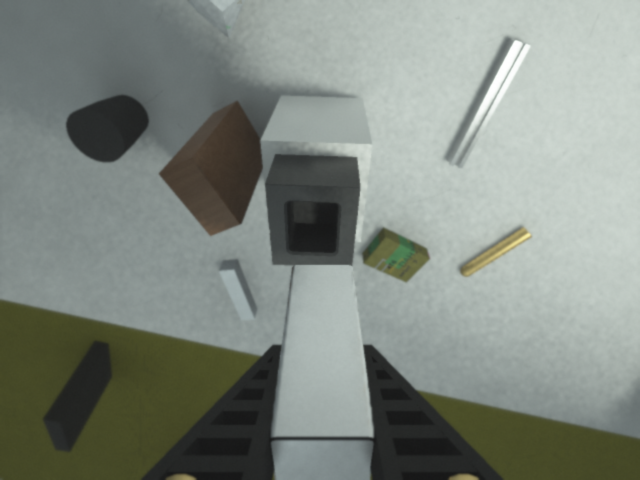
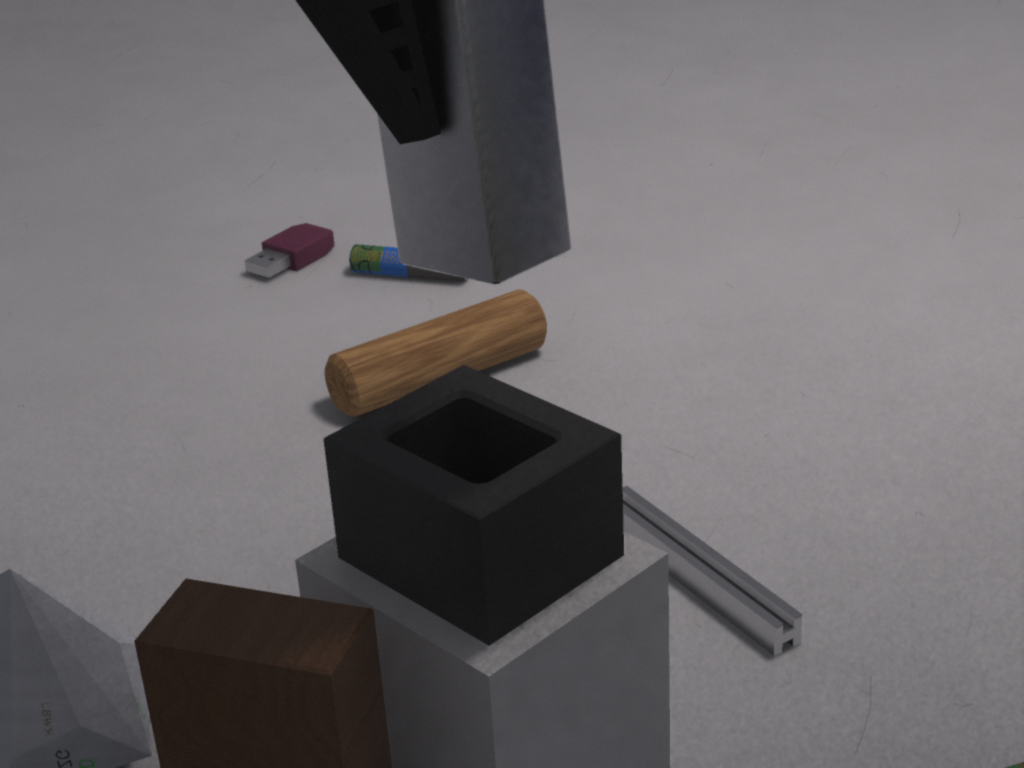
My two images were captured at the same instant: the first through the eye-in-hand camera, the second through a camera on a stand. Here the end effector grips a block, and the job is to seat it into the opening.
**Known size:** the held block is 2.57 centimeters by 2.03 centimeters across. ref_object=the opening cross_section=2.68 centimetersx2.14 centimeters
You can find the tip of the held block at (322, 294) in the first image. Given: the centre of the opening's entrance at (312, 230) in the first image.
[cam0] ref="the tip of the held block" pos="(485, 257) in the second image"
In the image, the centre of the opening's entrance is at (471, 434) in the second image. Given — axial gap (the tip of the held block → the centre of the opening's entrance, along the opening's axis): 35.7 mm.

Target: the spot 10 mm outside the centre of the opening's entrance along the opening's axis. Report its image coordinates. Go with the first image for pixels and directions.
(311, 244)

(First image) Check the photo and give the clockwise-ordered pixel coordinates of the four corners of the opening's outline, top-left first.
(286, 202), (338, 204), (335, 254), (288, 252)

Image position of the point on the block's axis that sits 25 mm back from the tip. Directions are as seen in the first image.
(322, 351)

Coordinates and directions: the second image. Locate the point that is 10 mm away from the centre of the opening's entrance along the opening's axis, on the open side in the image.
(467, 389)

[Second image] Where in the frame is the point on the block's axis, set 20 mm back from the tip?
(471, 150)

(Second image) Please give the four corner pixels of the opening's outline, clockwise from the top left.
(382, 433), (462, 390), (560, 435), (480, 482)

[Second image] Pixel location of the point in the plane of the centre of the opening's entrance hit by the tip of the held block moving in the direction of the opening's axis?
(496, 425)

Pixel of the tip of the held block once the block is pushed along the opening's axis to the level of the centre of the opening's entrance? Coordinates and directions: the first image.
(325, 233)

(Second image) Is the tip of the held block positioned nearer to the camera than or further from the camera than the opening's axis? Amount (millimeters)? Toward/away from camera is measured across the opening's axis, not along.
Further, 2.6 mm

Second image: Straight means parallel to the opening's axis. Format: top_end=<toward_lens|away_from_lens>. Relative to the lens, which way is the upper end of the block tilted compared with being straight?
top_end=away_from_lens

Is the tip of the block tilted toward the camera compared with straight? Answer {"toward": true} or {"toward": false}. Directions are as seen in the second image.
{"toward": true}

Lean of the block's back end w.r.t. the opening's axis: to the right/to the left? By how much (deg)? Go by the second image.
Left, 3 deg

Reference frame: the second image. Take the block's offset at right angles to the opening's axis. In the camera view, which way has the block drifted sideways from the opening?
To the right

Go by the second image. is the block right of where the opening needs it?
yes

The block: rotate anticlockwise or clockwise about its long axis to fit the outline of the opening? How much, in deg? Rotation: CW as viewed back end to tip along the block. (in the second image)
Clockwise, 1 deg

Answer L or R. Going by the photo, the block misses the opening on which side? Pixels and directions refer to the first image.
R

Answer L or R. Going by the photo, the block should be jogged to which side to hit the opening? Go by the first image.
L
